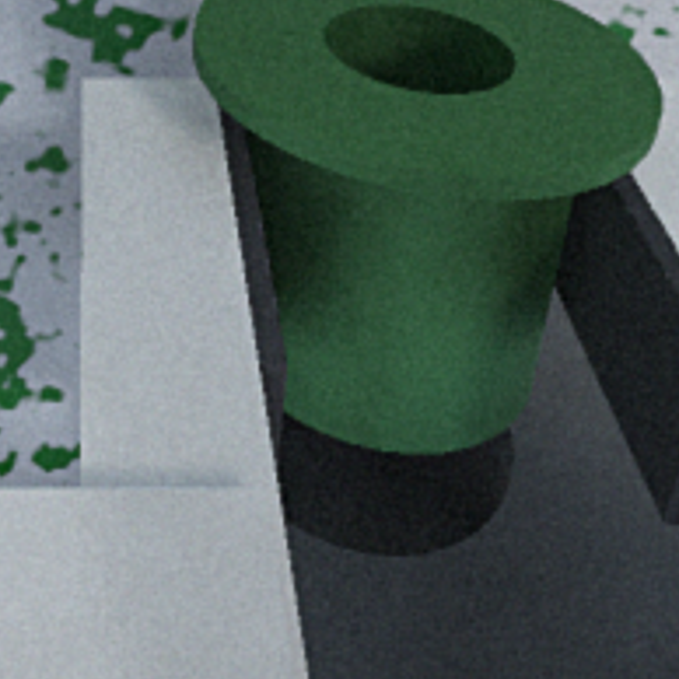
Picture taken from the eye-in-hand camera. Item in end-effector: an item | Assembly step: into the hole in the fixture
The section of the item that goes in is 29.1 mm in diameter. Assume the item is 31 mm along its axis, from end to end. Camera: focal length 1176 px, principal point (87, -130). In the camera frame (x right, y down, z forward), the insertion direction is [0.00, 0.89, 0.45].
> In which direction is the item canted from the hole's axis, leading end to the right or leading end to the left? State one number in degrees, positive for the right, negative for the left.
0

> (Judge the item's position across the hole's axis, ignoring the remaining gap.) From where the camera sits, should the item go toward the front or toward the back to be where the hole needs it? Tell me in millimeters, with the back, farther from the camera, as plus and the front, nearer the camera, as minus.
+2.3 mm

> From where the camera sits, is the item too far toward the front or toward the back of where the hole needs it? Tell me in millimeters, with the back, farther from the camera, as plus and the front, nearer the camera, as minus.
-2.3 mm

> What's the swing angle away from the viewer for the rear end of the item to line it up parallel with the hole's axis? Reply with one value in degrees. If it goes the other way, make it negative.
-7

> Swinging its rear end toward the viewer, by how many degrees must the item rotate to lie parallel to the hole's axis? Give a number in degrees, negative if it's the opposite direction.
7
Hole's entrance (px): (362, 416)
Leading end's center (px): (374, 332)
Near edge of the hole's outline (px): (342, 547)
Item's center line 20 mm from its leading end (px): (401, 153)
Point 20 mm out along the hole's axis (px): (384, 273)
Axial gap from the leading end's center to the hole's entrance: 14.6 mm
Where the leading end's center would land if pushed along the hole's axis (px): (358, 435)
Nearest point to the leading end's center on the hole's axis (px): (378, 314)
